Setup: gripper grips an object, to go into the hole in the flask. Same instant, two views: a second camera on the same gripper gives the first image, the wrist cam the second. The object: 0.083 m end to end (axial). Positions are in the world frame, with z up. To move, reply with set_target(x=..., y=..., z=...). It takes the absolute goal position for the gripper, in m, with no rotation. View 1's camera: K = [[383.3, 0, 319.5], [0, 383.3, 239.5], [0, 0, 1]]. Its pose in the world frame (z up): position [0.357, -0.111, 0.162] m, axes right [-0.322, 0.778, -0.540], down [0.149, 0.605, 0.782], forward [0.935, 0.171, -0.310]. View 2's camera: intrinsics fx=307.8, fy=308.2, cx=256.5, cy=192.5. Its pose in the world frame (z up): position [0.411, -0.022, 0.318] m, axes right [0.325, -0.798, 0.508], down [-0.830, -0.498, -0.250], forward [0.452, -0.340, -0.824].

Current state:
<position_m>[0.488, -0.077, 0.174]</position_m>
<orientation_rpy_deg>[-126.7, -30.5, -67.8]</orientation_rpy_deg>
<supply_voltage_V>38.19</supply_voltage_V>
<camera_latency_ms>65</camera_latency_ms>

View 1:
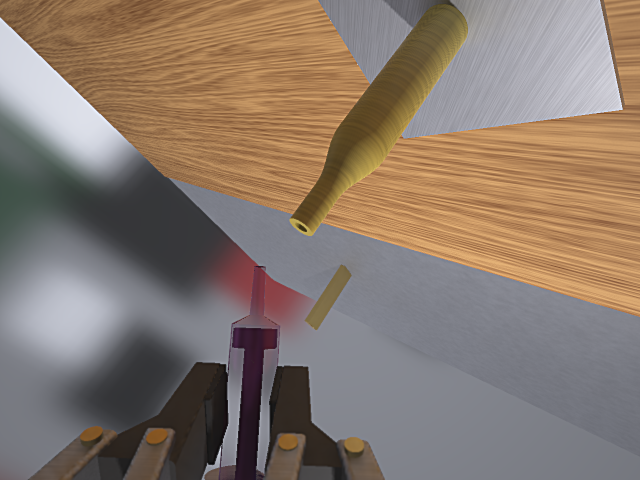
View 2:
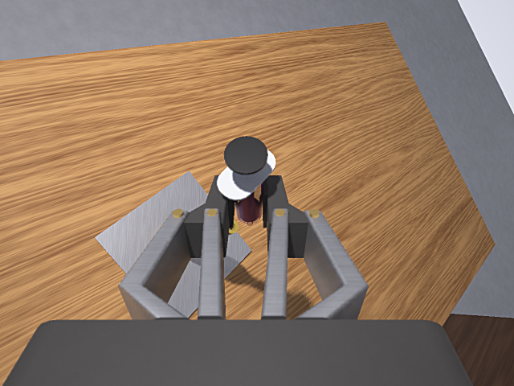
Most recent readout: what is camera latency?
65 ms

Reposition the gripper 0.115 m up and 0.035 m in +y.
set_target(x=0.488, y=-0.042, z=0.289)

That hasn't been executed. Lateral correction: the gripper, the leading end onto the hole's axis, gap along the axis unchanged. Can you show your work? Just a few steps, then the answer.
Now at [0.488, -0.077, 0.174]
Move by [-0.001, 0.003, 0.000]
x: 0.488 - 0.001 = 0.487
y: -0.077 + 0.003 = -0.074
z: 0.174 + 0.000 = 0.174
Answer: set_target(x=0.487, y=-0.074, z=0.174)
